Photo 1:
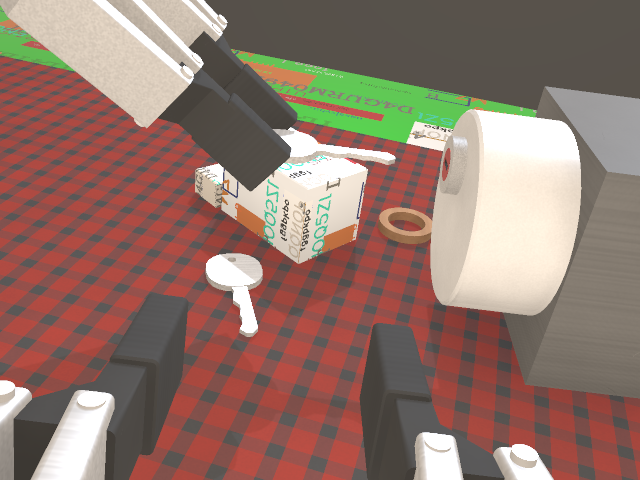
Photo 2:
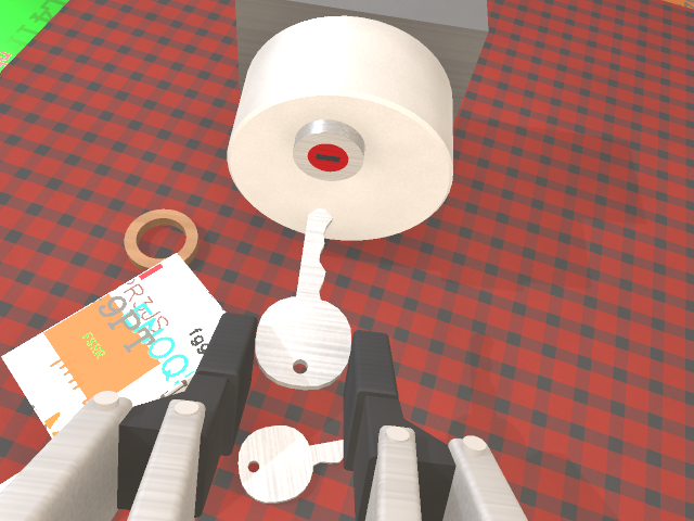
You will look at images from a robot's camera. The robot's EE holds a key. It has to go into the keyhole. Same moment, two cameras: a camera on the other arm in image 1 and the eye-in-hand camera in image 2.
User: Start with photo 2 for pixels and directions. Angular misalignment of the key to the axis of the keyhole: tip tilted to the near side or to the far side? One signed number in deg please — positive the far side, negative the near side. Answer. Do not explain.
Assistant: 0

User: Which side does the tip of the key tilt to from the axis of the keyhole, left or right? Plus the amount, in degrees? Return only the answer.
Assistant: 0°
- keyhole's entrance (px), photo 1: [446, 164]
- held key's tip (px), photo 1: [394, 159]
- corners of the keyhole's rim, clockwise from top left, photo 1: [445, 157], [448, 165], [446, 171], [444, 163]
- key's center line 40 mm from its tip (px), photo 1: [297, 147]
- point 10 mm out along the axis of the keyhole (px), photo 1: [422, 161]
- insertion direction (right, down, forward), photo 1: [0.99, 0.12, 0.03]
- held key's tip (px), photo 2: [321, 210]
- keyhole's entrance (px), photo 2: [328, 158]
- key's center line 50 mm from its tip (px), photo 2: [301, 359]
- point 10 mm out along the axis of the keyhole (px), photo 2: [324, 181]
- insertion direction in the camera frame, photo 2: [0.09, -0.85, 0.53]
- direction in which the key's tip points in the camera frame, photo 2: [0.09, -0.85, 0.53]
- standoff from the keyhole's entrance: 21 mm
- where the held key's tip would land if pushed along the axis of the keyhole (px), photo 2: [328, 159]
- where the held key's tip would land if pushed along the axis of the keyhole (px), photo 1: [445, 166]
